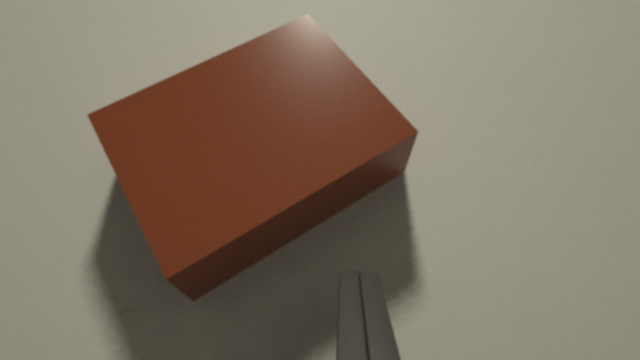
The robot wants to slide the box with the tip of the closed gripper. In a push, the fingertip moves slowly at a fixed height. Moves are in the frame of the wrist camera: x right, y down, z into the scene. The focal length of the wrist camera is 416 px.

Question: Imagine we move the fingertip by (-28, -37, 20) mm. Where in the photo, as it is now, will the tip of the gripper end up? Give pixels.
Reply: (279, 174)

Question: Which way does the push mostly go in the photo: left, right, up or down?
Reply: up

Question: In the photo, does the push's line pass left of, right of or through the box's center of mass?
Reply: Through it

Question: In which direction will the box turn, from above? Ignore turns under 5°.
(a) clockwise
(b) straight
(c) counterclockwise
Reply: b
